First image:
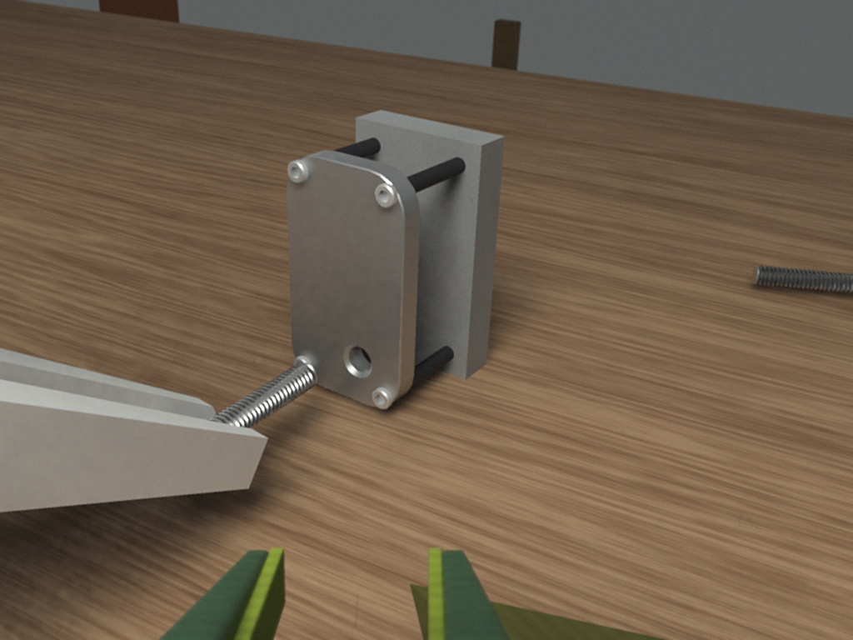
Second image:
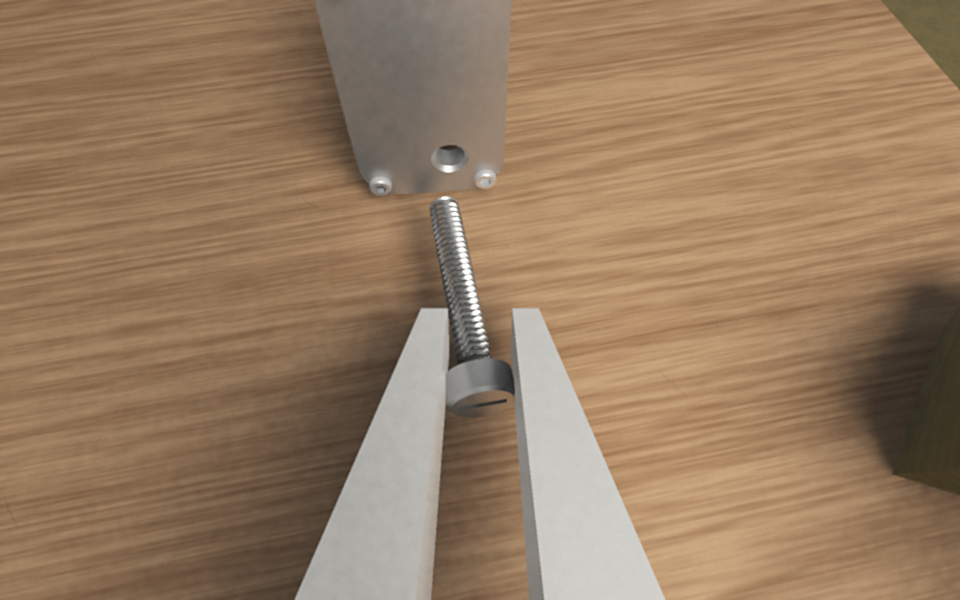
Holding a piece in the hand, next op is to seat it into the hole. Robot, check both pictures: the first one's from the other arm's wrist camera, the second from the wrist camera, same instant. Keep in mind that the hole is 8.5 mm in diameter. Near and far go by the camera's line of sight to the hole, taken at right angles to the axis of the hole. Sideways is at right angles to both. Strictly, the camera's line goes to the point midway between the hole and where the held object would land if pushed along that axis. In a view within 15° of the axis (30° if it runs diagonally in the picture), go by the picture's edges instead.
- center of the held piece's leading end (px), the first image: [306, 374]
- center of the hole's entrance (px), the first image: [357, 361]
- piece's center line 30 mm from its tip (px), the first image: [237, 419]
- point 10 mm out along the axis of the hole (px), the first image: [336, 374]
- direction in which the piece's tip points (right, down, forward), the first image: [0.48, -0.34, 0.81]
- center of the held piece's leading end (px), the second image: [444, 205]
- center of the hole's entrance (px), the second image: [450, 158]
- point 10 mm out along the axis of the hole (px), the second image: [452, 185]
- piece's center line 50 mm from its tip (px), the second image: [477, 377]
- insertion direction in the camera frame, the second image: [-0.09, -0.86, 0.50]
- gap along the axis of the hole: 19.8 mm
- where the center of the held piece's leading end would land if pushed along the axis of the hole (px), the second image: [440, 150]
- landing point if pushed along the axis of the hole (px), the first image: [350, 348]
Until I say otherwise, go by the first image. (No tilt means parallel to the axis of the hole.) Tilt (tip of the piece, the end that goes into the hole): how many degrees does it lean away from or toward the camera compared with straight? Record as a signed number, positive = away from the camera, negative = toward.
6°
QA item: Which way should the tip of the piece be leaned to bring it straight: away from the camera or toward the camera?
The tip should be leaned 6° toward the camera.
